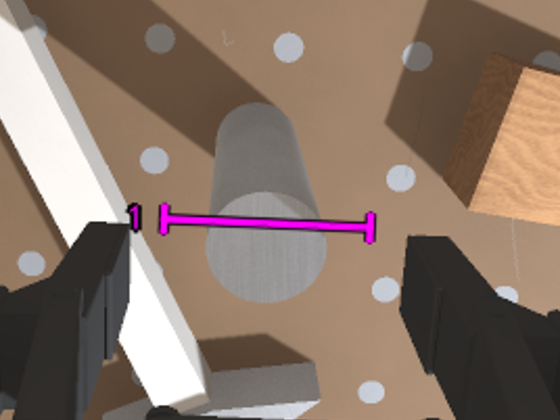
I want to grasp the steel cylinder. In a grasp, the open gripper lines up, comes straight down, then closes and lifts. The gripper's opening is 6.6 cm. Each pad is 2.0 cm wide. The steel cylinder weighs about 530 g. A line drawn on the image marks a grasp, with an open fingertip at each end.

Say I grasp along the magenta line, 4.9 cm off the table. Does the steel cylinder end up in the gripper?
Yes.
